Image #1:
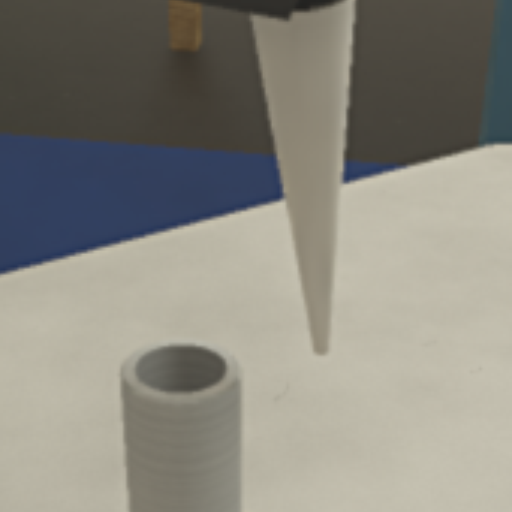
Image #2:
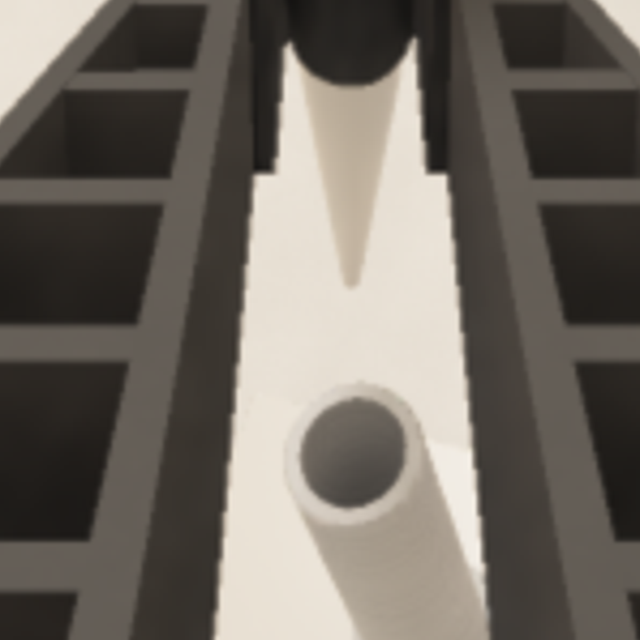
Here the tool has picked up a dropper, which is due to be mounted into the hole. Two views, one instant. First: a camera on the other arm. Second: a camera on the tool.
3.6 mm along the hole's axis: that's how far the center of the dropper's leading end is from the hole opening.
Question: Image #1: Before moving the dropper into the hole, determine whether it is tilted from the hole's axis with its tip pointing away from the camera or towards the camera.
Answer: away

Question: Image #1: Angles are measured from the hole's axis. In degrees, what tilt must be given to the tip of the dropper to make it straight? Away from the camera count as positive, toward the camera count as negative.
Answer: -10.9°

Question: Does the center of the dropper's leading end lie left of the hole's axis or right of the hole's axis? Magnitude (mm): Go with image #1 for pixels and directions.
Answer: 18 mm right

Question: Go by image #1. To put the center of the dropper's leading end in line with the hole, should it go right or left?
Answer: left

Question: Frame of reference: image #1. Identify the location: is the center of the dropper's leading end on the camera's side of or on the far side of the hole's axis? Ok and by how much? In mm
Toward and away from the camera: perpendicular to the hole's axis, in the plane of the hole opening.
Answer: 1 mm to the camera's side

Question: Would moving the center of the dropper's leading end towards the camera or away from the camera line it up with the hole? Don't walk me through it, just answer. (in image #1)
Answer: away

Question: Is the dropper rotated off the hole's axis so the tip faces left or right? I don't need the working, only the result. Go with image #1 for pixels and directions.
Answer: right

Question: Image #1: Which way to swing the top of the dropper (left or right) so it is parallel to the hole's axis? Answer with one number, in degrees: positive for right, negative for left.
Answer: 5.1
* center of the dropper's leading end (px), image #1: [321, 349]
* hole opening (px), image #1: [181, 368]
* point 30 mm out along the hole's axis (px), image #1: [173, 140]
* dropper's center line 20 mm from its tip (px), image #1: [314, 218]
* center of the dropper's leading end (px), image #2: [351, 280]
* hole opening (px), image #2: [352, 451]
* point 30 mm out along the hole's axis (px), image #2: [291, 301]
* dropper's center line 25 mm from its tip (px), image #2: [350, 165]
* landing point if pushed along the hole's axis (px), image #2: [357, 297]
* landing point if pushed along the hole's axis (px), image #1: [320, 374]
